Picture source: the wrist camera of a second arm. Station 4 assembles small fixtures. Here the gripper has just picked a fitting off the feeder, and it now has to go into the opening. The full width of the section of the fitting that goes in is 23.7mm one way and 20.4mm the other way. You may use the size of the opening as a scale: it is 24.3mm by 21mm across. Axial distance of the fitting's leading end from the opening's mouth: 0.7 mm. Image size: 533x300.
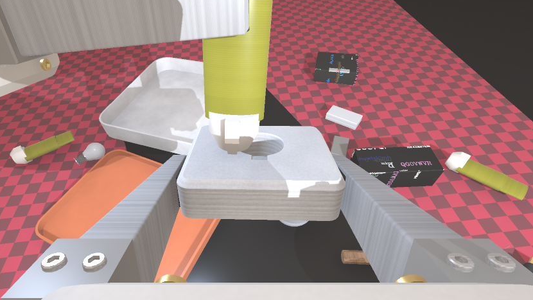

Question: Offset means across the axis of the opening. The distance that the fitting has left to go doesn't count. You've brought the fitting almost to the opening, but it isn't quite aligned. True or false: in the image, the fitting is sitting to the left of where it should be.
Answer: True
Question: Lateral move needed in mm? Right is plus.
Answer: 10.9 mm
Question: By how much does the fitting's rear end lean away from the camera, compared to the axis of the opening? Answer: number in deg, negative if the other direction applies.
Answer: 1
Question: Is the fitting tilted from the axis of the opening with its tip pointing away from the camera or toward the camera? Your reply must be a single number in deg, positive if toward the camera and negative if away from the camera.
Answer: 1
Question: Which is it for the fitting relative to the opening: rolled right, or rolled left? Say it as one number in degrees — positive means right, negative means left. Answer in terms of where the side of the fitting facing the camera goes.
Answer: 0
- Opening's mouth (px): (259, 143)
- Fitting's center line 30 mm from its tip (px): (235, 70)
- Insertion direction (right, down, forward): [0.00, 0.85, 0.52]
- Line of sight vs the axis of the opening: 63 degrees
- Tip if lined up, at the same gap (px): (259, 141)
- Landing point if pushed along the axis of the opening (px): (233, 145)
